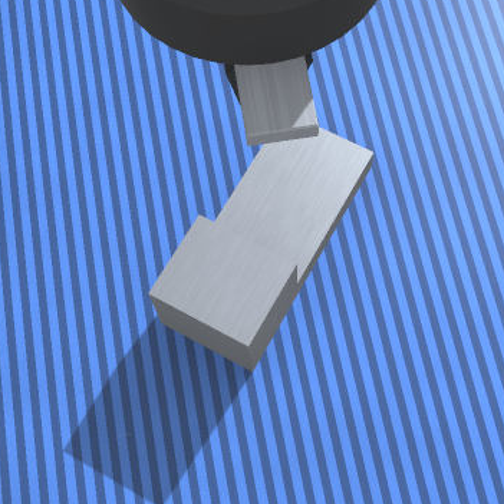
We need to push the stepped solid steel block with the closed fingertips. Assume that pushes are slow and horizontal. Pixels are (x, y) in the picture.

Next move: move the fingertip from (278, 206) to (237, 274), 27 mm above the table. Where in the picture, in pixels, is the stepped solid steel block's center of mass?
(254, 254)

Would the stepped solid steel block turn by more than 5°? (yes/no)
no
